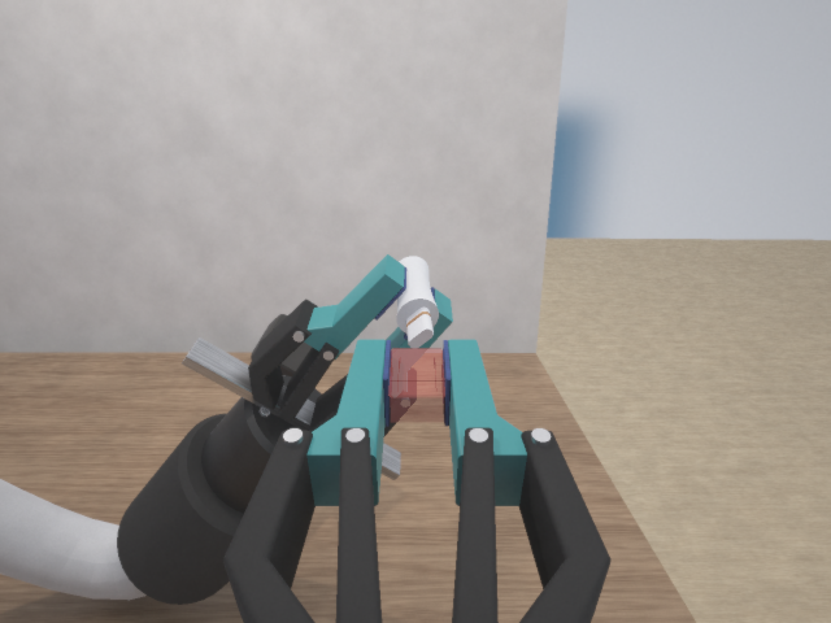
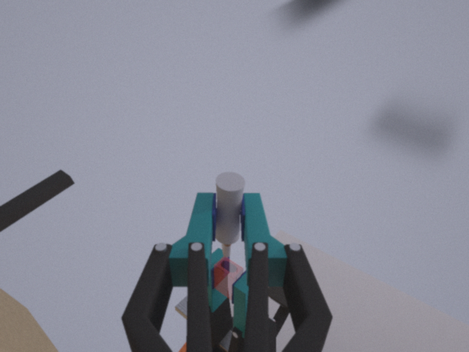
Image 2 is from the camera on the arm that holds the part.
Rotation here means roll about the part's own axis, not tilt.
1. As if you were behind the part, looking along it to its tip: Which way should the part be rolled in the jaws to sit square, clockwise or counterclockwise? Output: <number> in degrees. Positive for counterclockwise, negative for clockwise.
-9.9
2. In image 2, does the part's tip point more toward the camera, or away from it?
away
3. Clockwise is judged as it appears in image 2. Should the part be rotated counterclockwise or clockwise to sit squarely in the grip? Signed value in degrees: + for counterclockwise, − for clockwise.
-9.9
